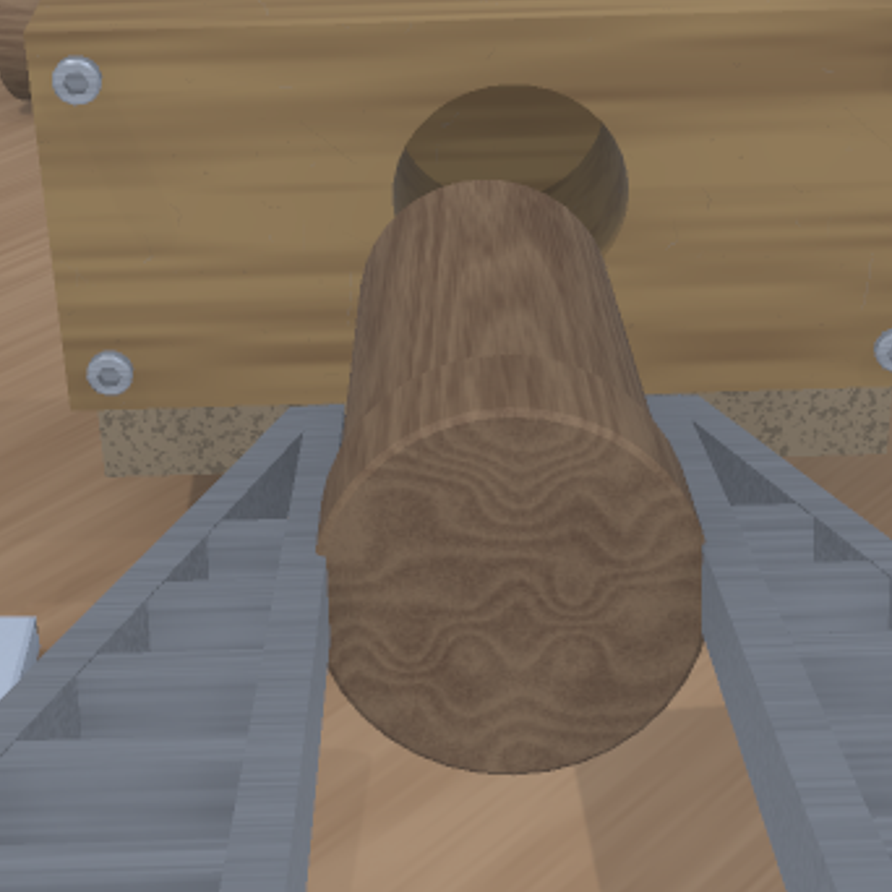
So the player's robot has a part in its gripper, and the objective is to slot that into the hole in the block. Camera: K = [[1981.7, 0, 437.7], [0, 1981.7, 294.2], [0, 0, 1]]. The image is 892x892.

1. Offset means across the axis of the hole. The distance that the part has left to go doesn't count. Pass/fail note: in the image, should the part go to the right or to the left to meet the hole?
To the right
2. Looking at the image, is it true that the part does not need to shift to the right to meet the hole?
No
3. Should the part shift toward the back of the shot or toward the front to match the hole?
Toward the back
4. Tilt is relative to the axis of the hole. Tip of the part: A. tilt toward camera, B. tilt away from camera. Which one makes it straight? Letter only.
A
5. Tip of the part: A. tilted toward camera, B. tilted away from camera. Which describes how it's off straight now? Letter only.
B
